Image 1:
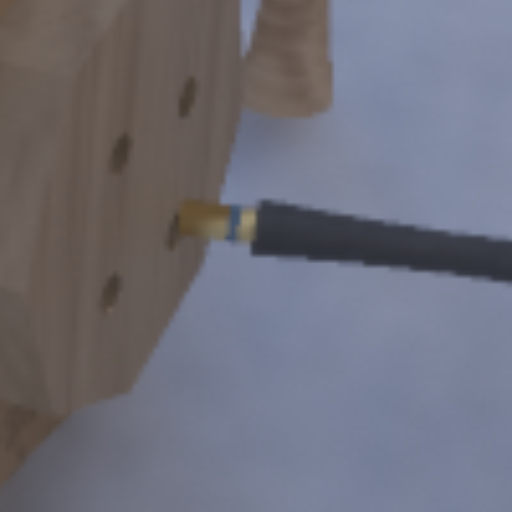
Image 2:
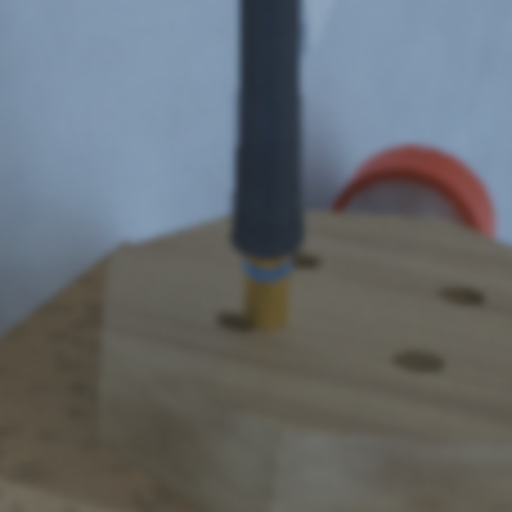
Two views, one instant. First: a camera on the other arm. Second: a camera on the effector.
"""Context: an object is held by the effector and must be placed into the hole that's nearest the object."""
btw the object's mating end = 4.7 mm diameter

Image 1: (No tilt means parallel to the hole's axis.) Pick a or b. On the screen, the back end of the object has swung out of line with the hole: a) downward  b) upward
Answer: b
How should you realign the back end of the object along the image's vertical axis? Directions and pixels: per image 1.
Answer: Tilt it down
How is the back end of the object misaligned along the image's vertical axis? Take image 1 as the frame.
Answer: Tilted up
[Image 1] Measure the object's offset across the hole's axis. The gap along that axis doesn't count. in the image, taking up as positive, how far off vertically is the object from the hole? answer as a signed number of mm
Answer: +2.0 mm
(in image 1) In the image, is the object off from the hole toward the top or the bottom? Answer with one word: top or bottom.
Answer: top
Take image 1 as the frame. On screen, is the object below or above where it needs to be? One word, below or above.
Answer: above
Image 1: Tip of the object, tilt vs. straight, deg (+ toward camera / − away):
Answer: 13.3°
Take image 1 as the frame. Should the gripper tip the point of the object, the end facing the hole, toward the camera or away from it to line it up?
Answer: Away from it
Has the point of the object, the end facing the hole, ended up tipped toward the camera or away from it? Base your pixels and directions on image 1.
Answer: Toward the camera
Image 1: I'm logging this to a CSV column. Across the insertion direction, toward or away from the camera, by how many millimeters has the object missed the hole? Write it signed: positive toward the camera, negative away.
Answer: 1.6
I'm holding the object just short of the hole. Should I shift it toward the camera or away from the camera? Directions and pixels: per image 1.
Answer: I should shift it away from the camera.
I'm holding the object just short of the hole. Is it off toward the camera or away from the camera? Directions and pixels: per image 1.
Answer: It's off toward the camera.
